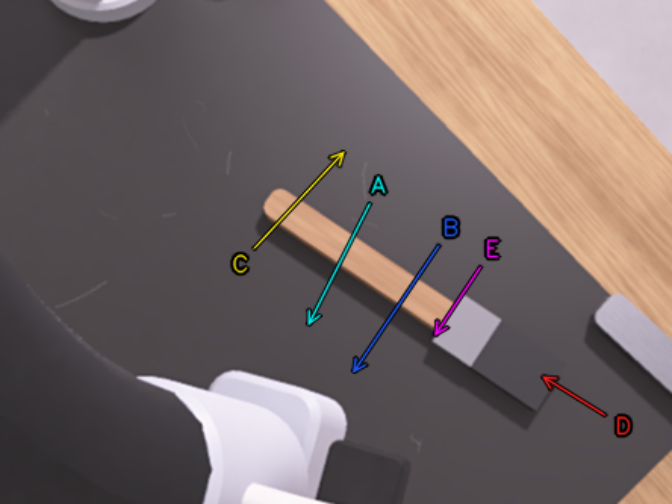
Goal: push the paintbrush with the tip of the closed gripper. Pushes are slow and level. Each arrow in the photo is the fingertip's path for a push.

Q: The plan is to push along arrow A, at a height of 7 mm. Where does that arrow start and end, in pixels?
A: From (369, 203) to (309, 323)

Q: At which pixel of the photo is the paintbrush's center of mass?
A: (427, 305)

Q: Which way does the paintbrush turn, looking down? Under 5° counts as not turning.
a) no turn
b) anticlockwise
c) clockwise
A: b
